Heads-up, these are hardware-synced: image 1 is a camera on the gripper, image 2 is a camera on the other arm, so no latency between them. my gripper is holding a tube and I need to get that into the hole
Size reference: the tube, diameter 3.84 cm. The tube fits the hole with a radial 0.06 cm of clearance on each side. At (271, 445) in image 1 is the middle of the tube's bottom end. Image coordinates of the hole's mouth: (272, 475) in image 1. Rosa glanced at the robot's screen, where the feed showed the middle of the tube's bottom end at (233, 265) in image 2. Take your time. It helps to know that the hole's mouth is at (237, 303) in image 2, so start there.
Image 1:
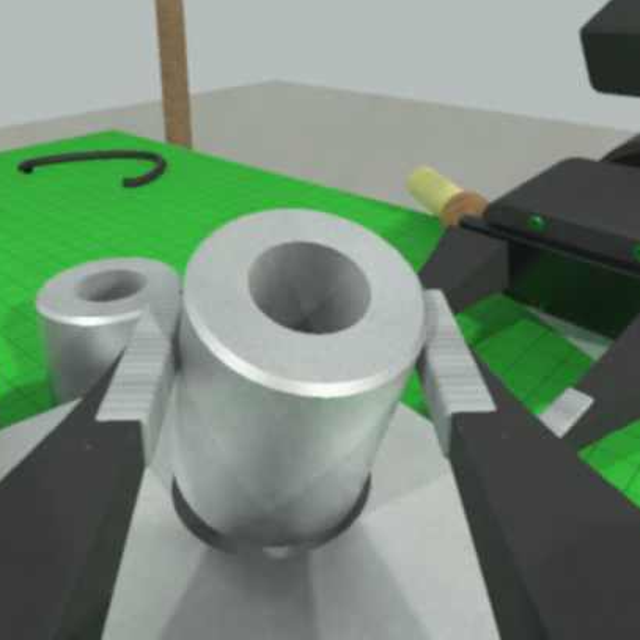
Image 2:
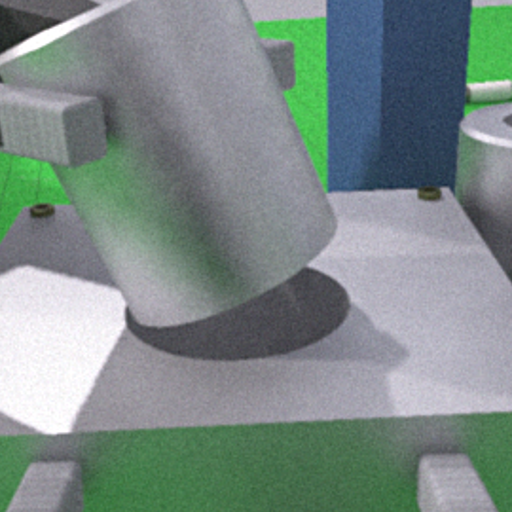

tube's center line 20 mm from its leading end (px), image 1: (285, 384)
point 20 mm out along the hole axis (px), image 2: (230, 195)
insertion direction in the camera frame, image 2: [0.03, 0.88, 0.47]
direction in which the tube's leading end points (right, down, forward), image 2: [0.40, 0.84, 0.37]
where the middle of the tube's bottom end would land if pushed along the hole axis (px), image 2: (236, 303)
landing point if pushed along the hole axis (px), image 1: (272, 476)

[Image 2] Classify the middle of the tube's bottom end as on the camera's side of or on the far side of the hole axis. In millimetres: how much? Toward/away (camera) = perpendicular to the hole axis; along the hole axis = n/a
0 mm

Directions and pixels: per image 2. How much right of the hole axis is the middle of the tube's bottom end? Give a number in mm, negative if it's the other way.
0

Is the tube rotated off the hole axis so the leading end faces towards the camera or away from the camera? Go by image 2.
towards

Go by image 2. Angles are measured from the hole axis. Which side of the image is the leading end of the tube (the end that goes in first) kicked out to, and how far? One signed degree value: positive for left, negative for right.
-21°

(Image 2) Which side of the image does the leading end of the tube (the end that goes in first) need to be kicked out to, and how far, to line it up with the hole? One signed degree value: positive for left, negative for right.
21°
